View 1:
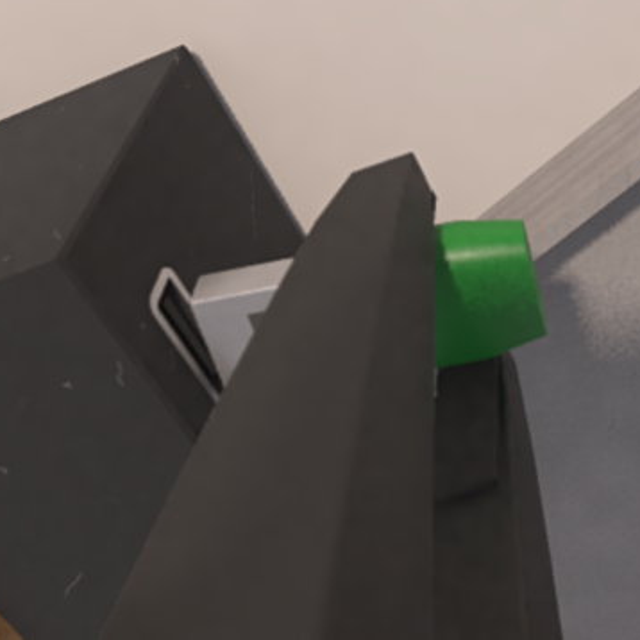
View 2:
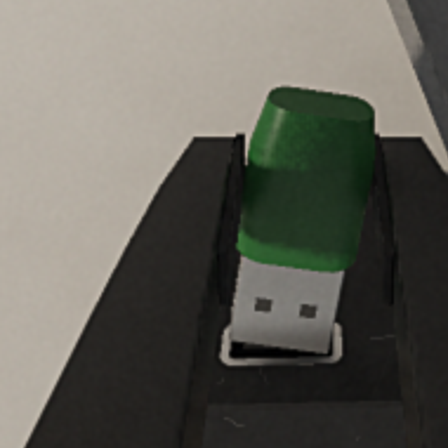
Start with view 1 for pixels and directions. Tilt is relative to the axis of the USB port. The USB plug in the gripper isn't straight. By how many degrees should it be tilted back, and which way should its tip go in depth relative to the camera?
6°, tip away from the camera
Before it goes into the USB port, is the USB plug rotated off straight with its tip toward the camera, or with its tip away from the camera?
It's rotated with its tip toward the camera.
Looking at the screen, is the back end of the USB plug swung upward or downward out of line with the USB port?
downward
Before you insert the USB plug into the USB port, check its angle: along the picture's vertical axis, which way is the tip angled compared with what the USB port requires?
Up
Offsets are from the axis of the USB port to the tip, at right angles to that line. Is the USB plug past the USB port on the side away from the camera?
No
